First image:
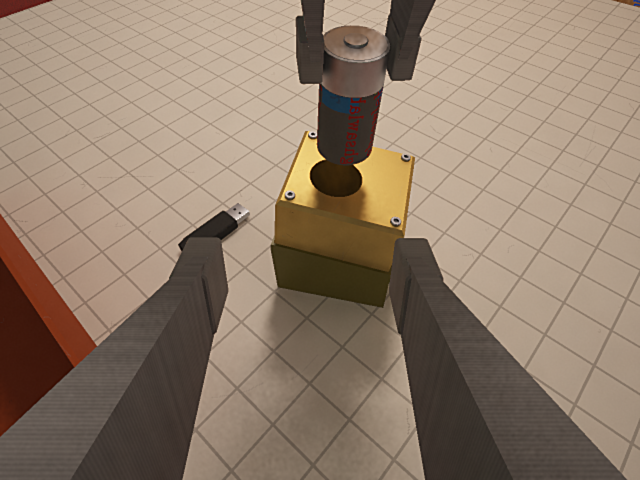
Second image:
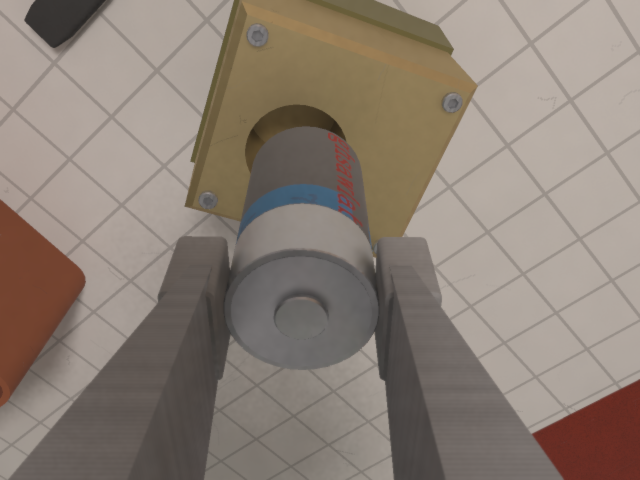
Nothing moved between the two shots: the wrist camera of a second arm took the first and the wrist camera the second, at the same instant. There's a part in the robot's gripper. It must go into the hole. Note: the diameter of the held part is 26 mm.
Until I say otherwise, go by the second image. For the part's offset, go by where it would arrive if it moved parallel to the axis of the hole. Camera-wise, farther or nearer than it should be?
Nearer
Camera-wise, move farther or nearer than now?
Farther
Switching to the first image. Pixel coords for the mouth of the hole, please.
[336, 177]
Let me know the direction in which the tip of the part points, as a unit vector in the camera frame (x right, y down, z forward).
[-0.04, 0.58, 0.81]
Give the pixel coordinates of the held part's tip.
[344, 146]
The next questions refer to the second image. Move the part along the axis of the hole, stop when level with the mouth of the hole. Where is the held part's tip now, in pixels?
[302, 146]
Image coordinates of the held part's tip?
[306, 177]
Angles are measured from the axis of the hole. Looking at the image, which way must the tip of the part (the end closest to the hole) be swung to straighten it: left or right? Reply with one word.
left
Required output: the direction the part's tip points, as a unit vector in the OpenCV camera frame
[0.00, -0.54, 0.84]
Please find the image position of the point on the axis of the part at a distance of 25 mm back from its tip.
[304, 234]
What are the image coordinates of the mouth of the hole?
[296, 153]
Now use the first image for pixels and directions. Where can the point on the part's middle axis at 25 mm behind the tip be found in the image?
[349, 100]
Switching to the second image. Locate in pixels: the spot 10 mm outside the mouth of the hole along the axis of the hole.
[298, 170]
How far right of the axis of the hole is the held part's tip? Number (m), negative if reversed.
0.0018
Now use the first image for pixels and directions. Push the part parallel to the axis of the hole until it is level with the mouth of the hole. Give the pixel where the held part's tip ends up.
[338, 174]
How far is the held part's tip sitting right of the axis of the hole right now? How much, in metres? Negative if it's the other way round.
0.0010
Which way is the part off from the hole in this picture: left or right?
right
